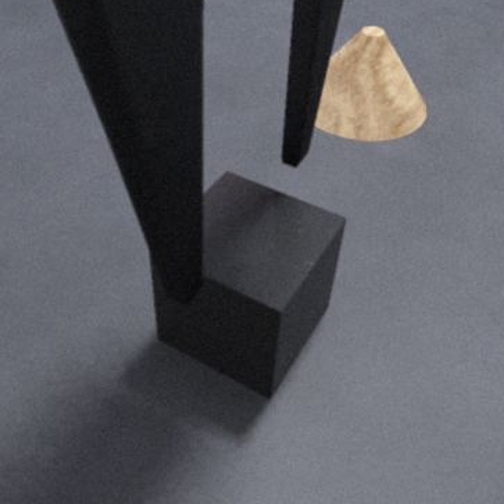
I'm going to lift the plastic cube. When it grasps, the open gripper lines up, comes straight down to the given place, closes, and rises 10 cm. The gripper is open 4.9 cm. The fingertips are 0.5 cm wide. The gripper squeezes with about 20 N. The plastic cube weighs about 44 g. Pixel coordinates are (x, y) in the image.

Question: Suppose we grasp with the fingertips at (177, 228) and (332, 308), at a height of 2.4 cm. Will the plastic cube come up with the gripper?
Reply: Yes
